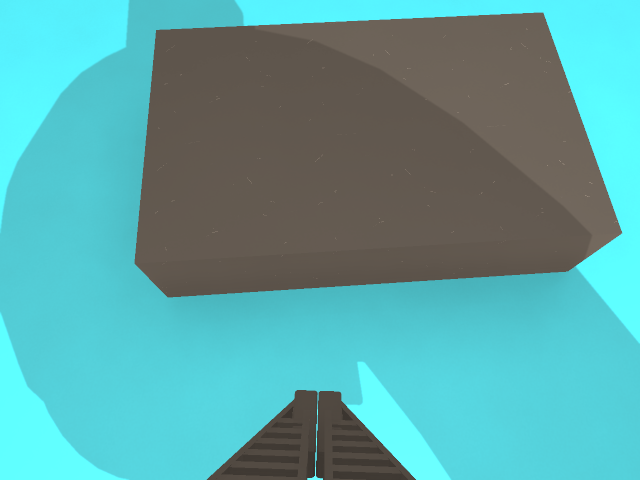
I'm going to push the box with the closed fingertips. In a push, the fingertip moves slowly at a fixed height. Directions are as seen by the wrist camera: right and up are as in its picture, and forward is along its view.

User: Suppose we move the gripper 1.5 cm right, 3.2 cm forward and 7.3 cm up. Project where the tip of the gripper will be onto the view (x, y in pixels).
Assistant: (359, 165)

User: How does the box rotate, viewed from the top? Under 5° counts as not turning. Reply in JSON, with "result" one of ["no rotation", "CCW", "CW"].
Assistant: {"result": "no rotation"}
